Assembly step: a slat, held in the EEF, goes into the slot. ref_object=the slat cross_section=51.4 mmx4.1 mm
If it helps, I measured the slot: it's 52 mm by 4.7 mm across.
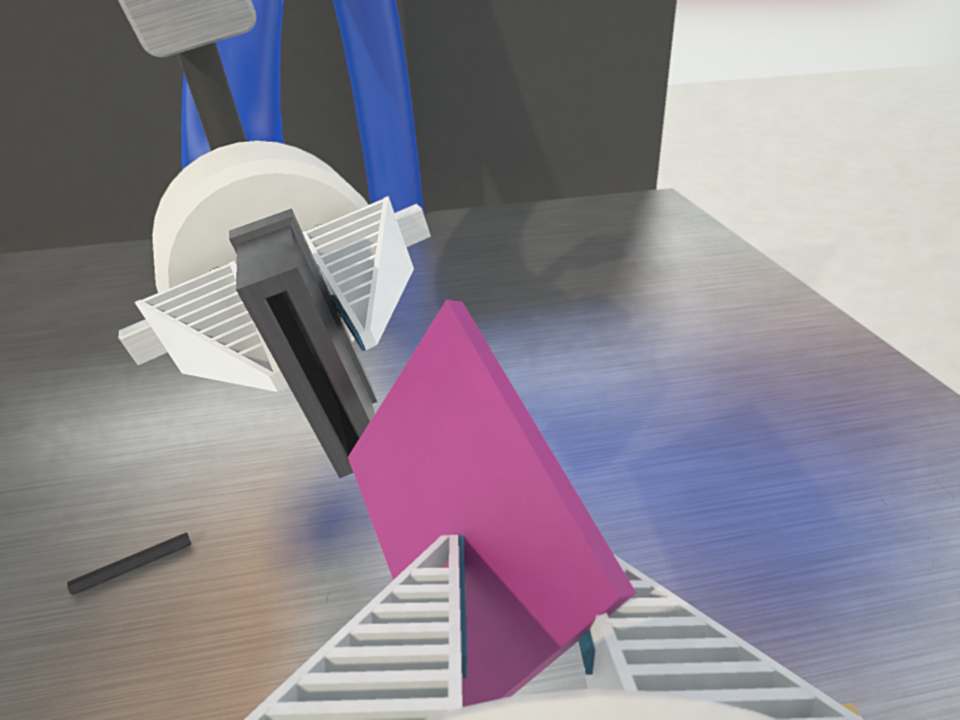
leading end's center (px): x=400, y=385
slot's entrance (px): x=320, y=384
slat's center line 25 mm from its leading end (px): x=442, y=476
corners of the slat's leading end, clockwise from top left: x=446, y=299, x=462, y=301, x=362, y=456, x=347, y=456
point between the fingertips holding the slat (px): x=511, y=545
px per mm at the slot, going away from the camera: 3.4
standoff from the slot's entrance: 17.7 mm
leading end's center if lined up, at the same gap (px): x=328, y=427
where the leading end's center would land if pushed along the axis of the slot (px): x=386, y=346

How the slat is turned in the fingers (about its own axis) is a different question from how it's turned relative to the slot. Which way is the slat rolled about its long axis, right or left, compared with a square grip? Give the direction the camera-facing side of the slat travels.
right

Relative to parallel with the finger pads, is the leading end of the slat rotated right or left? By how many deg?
left, 23°

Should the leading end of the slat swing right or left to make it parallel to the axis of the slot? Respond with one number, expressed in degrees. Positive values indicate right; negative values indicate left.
6

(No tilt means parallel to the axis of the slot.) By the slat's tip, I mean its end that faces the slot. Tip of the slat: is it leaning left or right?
Left.

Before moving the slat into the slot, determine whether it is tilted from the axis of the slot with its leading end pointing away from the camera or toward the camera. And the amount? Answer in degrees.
toward, 19°

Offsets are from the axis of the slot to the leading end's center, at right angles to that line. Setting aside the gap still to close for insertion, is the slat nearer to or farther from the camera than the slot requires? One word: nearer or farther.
nearer

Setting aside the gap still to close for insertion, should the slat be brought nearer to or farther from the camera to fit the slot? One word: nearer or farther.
farther

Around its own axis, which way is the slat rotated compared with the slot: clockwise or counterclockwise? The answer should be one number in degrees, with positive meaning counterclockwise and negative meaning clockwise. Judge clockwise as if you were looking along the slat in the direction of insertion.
-40

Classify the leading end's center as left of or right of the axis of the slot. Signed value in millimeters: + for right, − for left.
17.6
